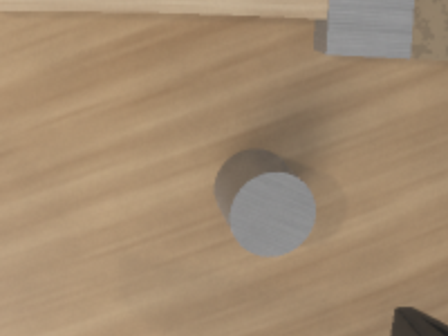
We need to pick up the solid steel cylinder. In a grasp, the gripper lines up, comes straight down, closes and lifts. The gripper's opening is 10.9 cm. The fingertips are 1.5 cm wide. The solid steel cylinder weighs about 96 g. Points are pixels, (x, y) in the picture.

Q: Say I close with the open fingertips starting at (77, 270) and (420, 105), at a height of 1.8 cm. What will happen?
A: It's held firmly, and lifts cleanly.
